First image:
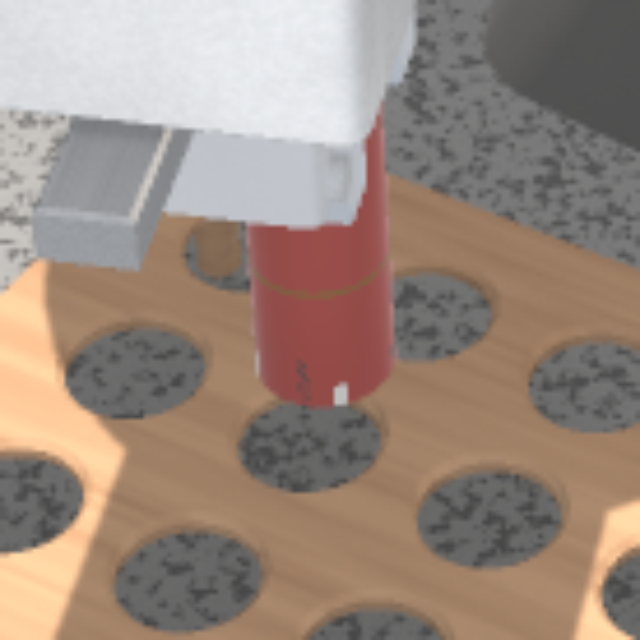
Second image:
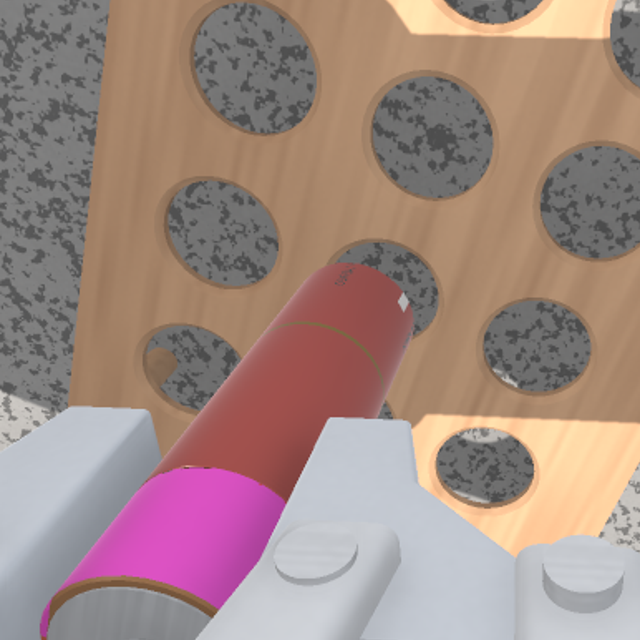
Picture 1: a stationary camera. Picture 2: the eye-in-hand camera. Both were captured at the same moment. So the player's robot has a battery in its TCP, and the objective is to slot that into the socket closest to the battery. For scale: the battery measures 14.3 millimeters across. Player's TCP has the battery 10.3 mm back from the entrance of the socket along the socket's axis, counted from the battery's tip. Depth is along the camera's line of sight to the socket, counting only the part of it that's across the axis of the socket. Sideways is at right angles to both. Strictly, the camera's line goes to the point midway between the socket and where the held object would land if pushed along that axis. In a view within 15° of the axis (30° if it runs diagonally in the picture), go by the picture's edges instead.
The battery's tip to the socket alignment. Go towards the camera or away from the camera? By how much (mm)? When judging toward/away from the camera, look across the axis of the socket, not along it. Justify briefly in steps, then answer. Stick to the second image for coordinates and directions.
The second image: tip at (355, 316), socket at (381, 297)
The first image: tip at (326, 361), socket at (308, 435)
Let g be the gap along the axis, d the offset away from the second image's camera, and s the offset to the right in the second image
s ≈ -1.7 mm
In the second image it looks 3.5 mm out along the axis: 0.47 g + 0.88 d + 0.02 s = 3.5
In the first image it looks 7.3 mm out along the axis: 0.71 g + 0.51 d - 0.49 s = 7.3
Solving: g = 10.1 mm, d = -1.4 mm
=> Away, 1.4 mm
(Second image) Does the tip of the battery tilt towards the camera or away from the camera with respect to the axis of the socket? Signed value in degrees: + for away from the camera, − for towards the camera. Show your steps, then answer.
If it were straight, the battery would be seen about 30° from end-on
It's seen about 31° from end-on
Its rear end leans 31 - 30 = 1° away from the camera, so its tip points towards the camera
=> -1
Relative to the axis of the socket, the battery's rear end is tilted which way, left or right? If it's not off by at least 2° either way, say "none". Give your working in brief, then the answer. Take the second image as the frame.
Tip at (355, 316)
30 mm back along its center line: (263, 470)
If it were straight, that would be at (268, 470)
The difference has a component of 4.8 px left
At about 11.91 px/mm, that's 4.8 / 11.91 = 0.4 mm
Its rear end leans asin(0.4 / 30) = 1° that way, so its tip points right
=> none
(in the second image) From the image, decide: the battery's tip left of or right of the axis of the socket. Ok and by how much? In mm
Left, 1.7 mm
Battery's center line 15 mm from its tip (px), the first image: (319, 253)
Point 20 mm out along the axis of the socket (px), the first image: (298, 296)
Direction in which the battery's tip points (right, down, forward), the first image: [-0.03, 0.81, 0.59]
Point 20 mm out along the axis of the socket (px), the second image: (342, 374)
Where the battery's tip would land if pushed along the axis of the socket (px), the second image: (375, 282)
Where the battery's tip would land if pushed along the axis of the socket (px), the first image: (331, 432)
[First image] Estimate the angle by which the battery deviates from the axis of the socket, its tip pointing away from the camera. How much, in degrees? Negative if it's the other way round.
-1
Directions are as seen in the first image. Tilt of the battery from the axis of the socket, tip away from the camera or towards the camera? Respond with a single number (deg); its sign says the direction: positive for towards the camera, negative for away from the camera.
1
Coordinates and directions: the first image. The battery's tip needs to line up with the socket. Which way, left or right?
Left
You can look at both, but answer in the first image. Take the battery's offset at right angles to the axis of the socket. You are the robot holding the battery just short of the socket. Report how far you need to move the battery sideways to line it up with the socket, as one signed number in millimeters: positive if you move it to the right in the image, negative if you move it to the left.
-2.4 mm
